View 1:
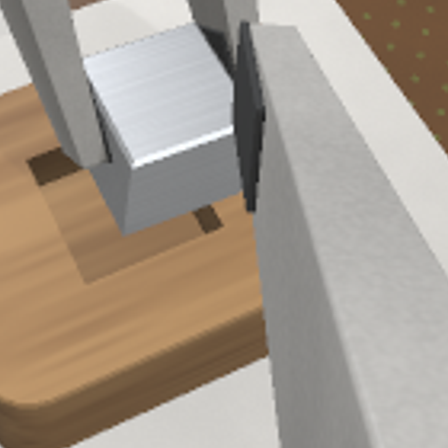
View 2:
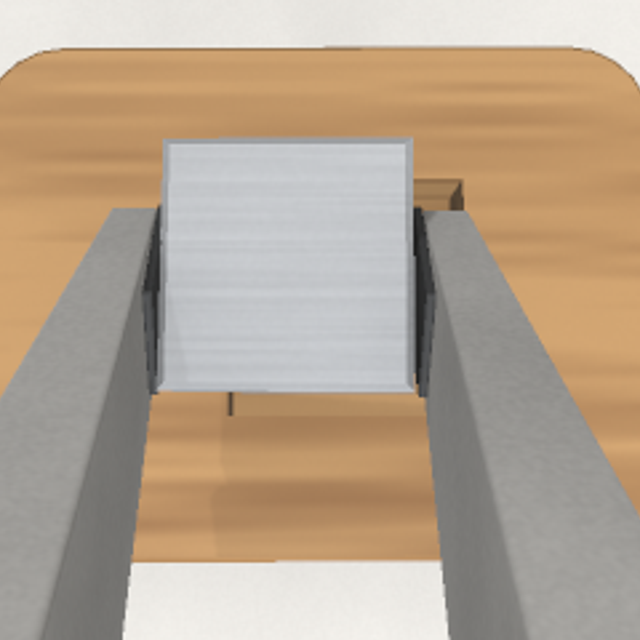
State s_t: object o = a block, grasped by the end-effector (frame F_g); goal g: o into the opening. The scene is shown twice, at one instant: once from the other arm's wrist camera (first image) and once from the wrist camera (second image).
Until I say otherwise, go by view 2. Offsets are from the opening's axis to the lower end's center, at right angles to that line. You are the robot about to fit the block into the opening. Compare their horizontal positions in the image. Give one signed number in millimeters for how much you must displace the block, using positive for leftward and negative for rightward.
-7 mm
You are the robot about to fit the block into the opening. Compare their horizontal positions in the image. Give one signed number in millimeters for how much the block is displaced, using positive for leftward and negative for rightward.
+7 mm
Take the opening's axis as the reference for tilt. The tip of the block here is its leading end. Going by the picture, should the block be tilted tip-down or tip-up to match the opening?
tip-down
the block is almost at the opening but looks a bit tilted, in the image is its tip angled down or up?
its tip is angled up.
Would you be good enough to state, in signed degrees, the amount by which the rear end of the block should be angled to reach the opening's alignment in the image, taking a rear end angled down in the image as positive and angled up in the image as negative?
-2.3°
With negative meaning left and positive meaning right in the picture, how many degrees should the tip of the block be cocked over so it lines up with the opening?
-3.0°
